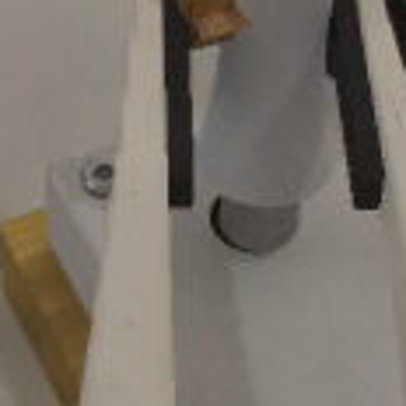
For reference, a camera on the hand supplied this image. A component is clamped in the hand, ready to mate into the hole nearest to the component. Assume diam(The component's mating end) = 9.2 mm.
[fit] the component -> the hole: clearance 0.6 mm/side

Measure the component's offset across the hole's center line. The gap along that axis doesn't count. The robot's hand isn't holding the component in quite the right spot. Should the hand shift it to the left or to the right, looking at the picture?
It should shift it to the left.
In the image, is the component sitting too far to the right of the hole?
Yes
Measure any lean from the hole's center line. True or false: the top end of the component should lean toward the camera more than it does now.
True
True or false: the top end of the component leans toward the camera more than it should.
False
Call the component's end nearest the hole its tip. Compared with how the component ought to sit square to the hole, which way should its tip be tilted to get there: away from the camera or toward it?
Away from the camera
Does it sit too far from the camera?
No.
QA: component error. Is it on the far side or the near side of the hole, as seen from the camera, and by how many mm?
Near side, 2.6 mm
